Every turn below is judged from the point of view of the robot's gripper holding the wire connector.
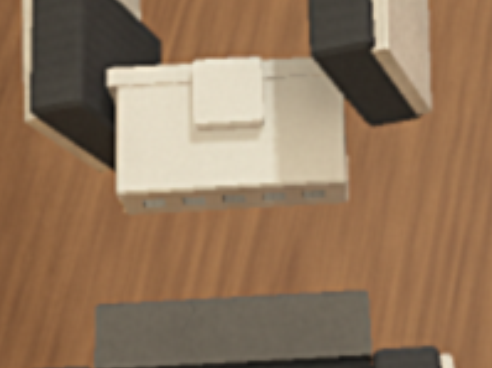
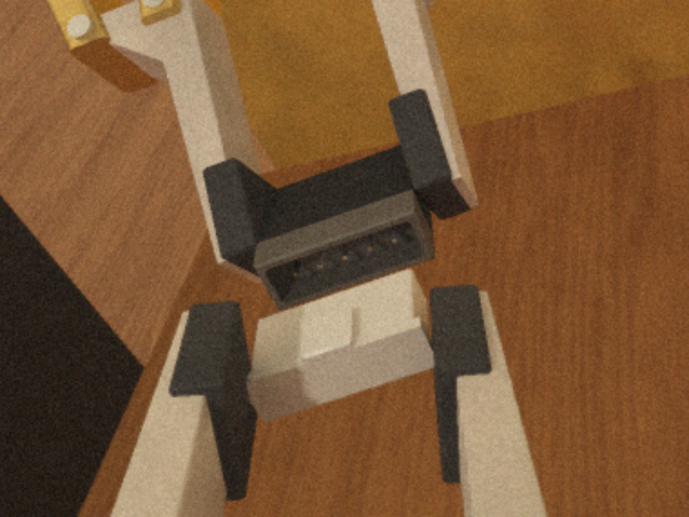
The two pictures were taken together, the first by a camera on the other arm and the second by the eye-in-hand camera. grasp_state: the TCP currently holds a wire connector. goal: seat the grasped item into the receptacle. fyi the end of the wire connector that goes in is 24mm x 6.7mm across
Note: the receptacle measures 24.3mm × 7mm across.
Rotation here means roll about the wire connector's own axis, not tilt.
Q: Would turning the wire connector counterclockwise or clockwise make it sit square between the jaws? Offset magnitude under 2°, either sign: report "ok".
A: Clockwise
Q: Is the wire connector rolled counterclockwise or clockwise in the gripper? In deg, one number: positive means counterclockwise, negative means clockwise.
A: 18
